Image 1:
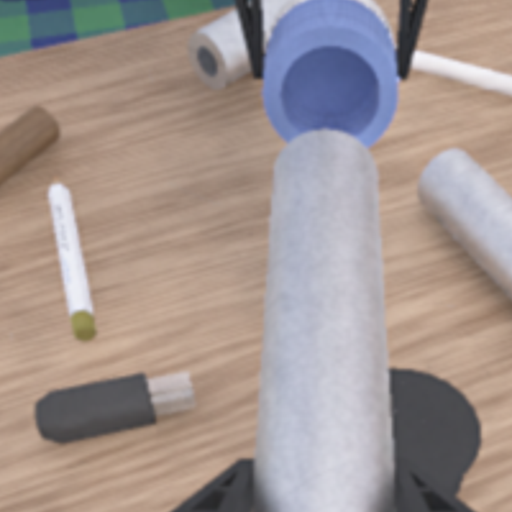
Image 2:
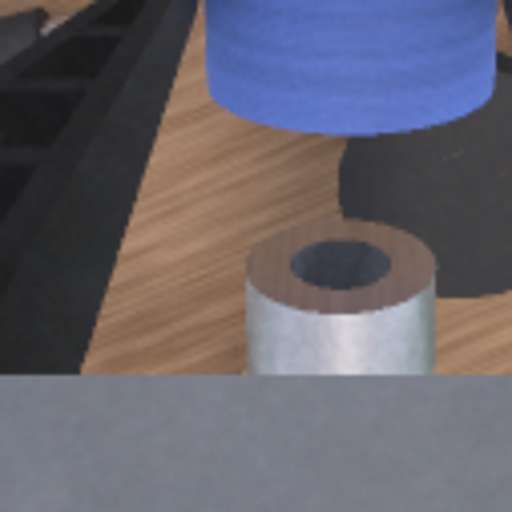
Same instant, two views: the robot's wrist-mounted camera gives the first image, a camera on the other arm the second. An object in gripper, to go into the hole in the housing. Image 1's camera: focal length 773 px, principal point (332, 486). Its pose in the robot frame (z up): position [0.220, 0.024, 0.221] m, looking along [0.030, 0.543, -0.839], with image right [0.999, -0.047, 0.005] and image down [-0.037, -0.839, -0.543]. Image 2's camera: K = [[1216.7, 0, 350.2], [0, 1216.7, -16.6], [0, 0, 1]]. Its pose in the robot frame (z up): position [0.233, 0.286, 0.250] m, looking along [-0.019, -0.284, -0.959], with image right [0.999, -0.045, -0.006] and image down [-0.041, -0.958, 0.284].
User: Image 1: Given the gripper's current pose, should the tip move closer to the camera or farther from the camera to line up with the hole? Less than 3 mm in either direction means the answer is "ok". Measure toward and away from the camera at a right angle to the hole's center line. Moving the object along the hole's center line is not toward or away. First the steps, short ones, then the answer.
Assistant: Image 1: tip at (325, 178), hole at (330, 97)
Image 2: tip at (340, 263), hole at (350, 78)
Let g be the gap along the axis, d the offset away from image 1's camera, and s the offset to the right in image 1
s ≈ -1.4 mm
In image 1 it looks 18.8 mm out along the axis: 0.49 g + 0.87 d + 0.01 s = 18.8
In image 2 it looks 26.0 mm out along the axis: 0.94 g - 0.35 d = 26.0
Solving: g = 29.5 mm, d = 5.0 mm
So: Closer
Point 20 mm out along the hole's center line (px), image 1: (330, 139)
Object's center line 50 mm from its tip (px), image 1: (324, 315)
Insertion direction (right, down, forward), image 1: [0.00, -0.83, 0.55]
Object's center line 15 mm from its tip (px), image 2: (341, 357)
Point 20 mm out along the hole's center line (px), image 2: (350, 218)
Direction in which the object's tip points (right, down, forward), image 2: [0.00, -0.96, -0.27]
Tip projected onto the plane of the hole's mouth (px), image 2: (340, 66)
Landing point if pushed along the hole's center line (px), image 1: (325, 114)
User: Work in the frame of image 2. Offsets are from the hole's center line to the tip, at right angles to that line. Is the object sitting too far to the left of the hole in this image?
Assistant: Yes
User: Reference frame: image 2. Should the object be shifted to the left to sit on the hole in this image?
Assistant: No
